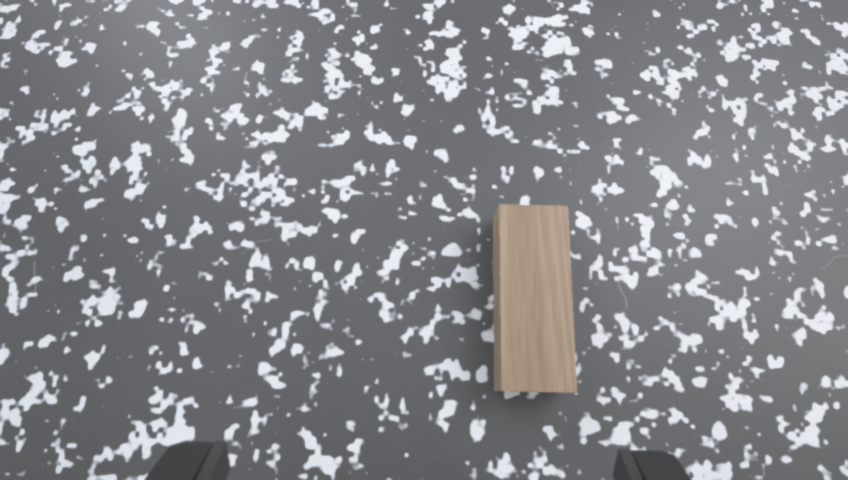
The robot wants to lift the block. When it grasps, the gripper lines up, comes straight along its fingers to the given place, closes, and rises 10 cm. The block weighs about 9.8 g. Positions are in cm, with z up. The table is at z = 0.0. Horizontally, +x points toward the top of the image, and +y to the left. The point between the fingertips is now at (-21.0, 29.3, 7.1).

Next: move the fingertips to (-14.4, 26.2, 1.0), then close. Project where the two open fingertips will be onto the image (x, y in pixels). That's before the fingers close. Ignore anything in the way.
(422, 197) and (626, 201)

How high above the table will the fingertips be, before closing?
1.0 cm

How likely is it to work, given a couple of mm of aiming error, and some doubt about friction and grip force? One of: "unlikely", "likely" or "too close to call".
likely
